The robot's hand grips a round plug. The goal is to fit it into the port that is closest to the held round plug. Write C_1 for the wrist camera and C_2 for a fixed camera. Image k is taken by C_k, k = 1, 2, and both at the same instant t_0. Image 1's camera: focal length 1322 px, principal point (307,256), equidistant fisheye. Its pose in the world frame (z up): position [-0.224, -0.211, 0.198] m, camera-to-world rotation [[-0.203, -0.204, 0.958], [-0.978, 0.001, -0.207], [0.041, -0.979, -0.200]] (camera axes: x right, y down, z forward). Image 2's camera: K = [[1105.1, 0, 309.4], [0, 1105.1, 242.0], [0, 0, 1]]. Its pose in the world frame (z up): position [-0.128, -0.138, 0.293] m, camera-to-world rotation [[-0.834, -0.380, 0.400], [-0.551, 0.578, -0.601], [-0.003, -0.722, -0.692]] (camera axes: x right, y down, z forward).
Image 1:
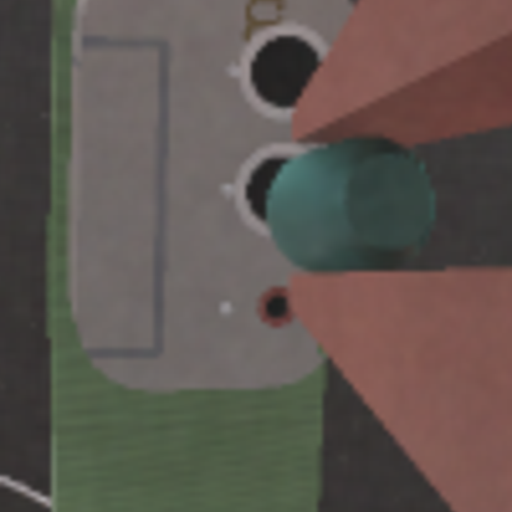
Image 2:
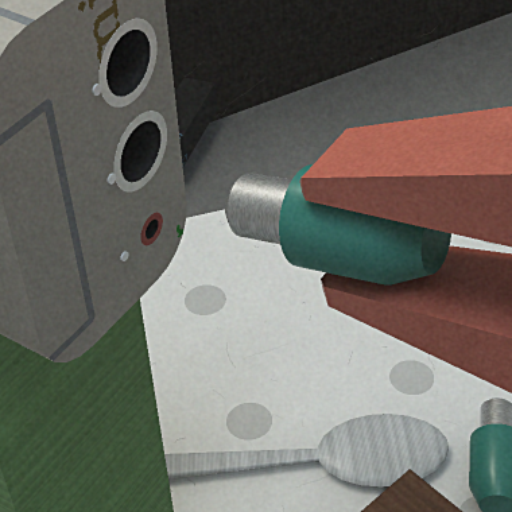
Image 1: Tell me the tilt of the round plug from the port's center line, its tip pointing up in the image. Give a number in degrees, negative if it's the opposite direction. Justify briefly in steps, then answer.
Tip at (299,216)
30 mm back along its center line: (367,205)
If it were straight, that would be at (356,258)
The difference has a component of 51.8 px up in the image
At about 7.96 px/mm, that's 51.8 / 7.96 = 6.5 mm
Its tail end leans asin(6.5 / 30) = 13° that way, so its tip points down in the image
Answer: -13
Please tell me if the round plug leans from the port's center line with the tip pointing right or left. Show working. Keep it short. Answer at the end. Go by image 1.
Tip at (299,216)
30 mm back along its center line: (367,205)
If it were straight, that would be at (356,258)
The difference has a component of 12.3 px right
At about 7.79 px/mm, that's 12.3 / 7.79 = 1.6 mm
Its tail end leans asin(1.6 / 30) = 3° that way, so its tip points left
Answer: Left
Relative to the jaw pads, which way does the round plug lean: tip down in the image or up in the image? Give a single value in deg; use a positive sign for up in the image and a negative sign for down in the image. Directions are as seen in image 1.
0
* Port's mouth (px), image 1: (282,191)
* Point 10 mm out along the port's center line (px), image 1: (296,201)
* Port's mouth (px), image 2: (141,151)
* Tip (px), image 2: (237,203)
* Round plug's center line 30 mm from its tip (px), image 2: (392,231)
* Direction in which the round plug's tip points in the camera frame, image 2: [-0.86, -0.16, 0.49]
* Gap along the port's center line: 23.1 mm
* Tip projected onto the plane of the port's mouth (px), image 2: (132,159)
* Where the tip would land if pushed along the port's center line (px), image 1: (266,191)
